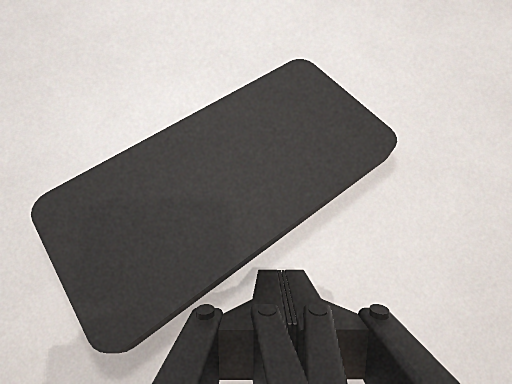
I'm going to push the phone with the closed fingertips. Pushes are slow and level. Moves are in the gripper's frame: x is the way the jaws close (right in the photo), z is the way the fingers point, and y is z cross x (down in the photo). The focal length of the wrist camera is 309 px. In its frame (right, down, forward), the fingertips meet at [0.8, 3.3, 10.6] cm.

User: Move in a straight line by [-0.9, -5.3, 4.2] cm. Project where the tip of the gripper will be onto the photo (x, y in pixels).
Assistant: [253, 130]

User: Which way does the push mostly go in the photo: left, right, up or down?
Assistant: up

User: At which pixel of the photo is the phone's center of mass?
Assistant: [227, 175]

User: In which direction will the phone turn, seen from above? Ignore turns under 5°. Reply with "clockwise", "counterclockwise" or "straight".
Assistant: counterclockwise
